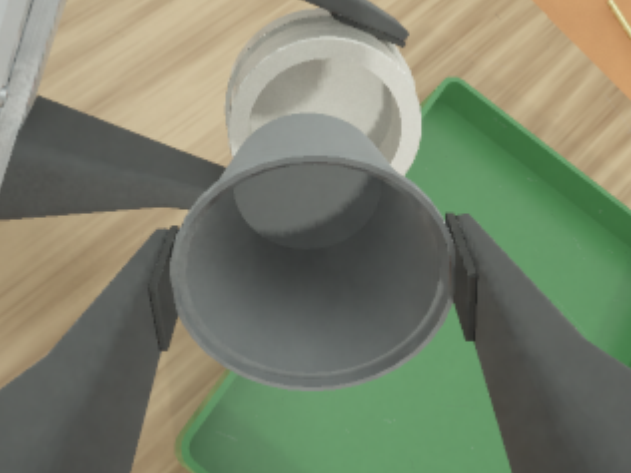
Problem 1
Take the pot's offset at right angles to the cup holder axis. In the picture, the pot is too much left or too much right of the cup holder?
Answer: Too much left
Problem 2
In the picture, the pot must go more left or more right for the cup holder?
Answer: More right
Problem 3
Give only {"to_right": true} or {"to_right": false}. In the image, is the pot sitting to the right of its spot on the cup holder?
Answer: {"to_right": false}
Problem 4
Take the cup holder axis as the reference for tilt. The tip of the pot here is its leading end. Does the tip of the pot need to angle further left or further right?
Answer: Further left
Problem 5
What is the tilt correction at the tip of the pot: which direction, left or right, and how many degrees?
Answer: Left, 2°
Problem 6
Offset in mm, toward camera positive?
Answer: 1.0 mm
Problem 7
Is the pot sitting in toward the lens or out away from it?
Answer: in
